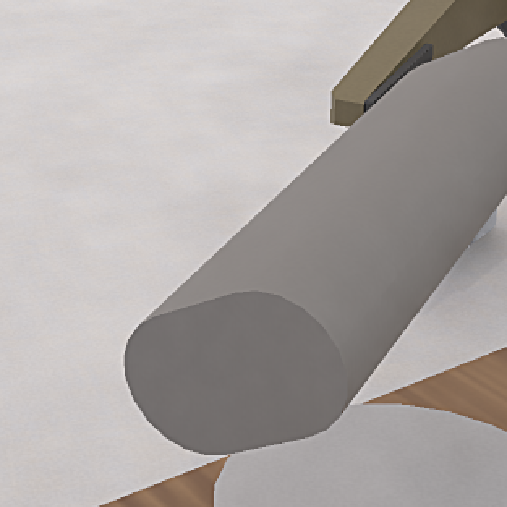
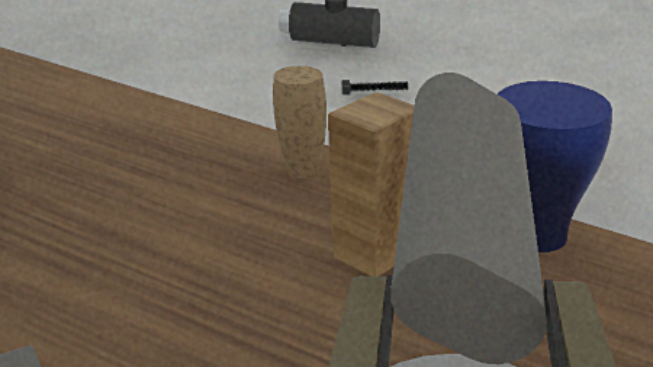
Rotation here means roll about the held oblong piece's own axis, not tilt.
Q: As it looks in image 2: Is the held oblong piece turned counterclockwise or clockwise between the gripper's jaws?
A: clockwise
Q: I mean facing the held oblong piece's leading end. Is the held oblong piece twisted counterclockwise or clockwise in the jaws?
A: counterclockwise
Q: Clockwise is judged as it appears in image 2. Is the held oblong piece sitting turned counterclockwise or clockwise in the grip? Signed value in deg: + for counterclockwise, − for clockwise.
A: -29
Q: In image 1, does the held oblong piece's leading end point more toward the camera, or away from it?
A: toward
